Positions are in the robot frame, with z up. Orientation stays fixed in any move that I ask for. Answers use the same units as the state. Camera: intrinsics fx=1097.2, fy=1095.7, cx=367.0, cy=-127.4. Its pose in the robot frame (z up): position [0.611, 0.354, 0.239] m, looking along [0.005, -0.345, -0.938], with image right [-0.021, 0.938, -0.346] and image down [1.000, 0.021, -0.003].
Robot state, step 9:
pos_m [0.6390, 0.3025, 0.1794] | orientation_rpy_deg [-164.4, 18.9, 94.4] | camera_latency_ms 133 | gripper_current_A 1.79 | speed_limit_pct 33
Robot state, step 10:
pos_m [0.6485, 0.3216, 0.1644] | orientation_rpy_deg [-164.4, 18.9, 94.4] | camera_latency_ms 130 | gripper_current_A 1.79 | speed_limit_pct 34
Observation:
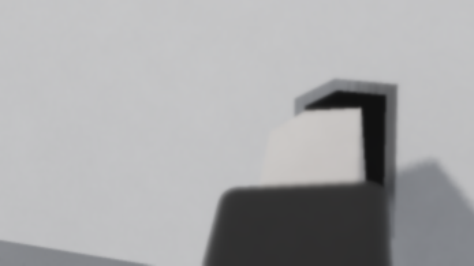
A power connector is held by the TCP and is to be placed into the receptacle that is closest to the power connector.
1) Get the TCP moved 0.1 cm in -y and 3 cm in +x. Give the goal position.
[0.6785, 0.3206, 0.1644]
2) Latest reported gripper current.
1.79 A
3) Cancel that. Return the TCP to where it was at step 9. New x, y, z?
[0.6390, 0.3025, 0.1794]
